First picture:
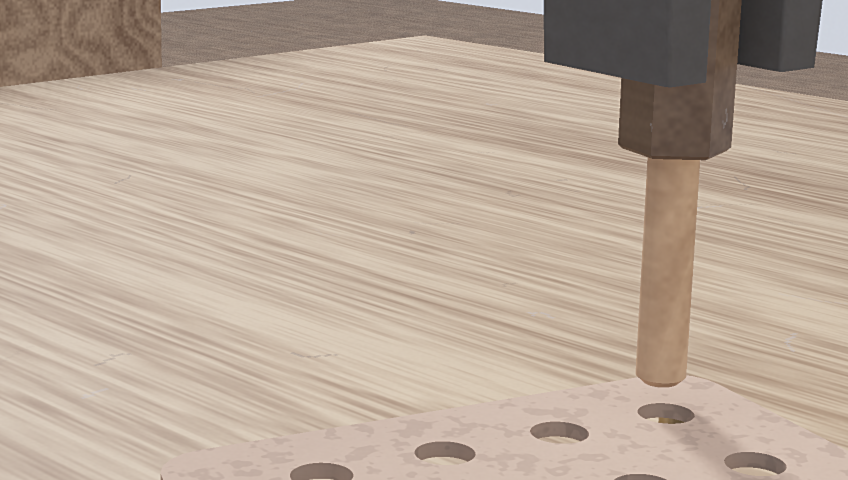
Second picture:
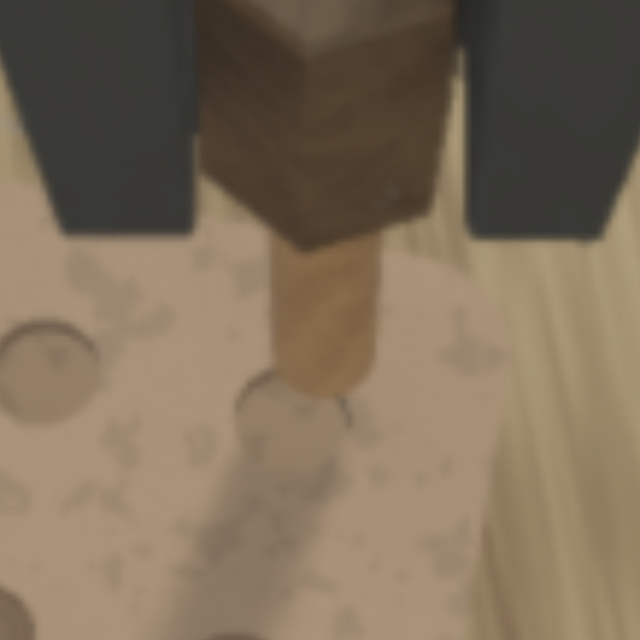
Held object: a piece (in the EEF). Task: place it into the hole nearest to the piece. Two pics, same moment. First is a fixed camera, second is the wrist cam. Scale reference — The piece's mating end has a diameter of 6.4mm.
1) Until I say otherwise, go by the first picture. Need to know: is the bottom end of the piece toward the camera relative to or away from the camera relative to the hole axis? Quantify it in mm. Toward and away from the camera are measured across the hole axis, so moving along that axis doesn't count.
away, 3.5 mm
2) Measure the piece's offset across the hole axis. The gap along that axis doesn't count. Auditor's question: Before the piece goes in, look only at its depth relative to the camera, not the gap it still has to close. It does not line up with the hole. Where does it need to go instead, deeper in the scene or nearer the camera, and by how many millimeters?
Nearer the camera, 3.5 mm
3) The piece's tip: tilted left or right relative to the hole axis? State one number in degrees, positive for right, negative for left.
0.4
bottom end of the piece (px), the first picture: (660, 381)
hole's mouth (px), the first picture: (666, 413)
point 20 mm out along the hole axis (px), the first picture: (676, 260)
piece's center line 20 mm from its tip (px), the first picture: (669, 230)
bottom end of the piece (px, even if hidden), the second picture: (323, 355)
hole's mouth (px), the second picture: (290, 418)
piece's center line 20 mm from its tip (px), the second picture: (326, 220)
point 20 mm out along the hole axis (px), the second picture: (294, 292)
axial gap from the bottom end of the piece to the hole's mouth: 2.9 mm
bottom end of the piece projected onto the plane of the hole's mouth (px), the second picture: (322, 372)
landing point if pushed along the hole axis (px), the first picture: (658, 402)
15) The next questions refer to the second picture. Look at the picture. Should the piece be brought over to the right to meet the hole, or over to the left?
left
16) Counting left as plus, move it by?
1.9 mm
